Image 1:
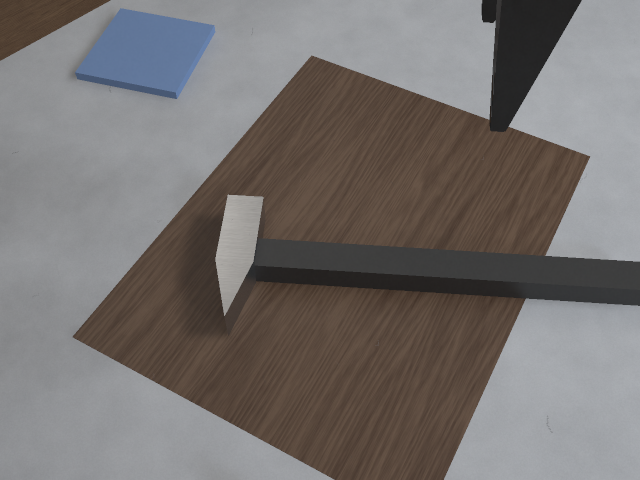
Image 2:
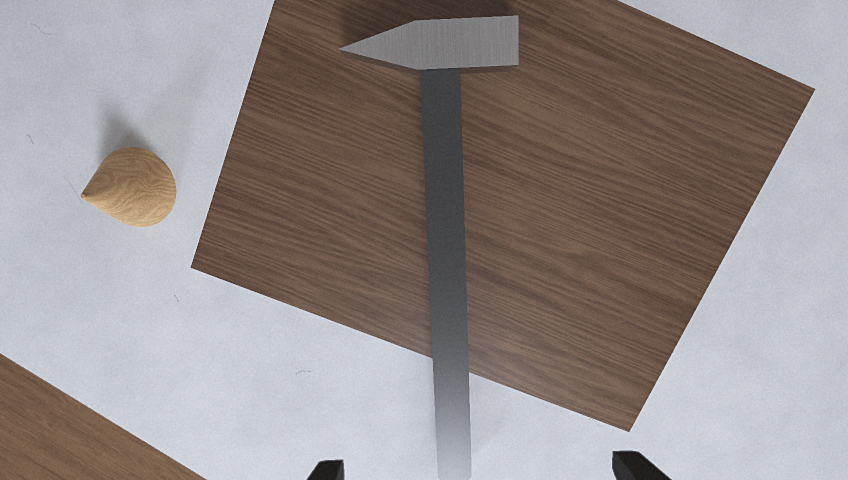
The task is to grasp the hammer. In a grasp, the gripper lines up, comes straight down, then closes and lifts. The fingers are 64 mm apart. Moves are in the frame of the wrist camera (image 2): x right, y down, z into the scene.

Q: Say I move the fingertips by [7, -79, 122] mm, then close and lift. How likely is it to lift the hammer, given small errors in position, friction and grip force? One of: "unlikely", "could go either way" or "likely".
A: unlikely
